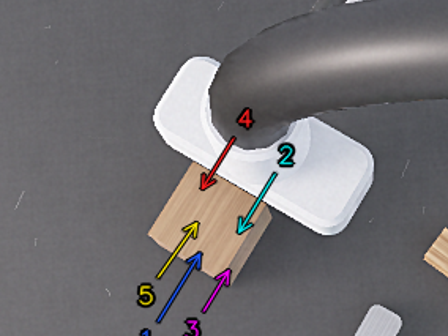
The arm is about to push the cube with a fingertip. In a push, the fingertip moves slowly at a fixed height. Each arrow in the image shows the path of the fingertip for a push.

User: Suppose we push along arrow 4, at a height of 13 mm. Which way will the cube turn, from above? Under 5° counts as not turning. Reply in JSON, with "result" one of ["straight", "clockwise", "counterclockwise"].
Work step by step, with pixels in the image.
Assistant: The push goes from (233, 138) to (202, 188).
In the image, it goes mostly down.
The center of mass is at (212, 225).
The push's line passes left of the center of mass.
Pushing down, left of the center of mass, turns it counterclockwise.
Answer: {"result": "counterclockwise"}
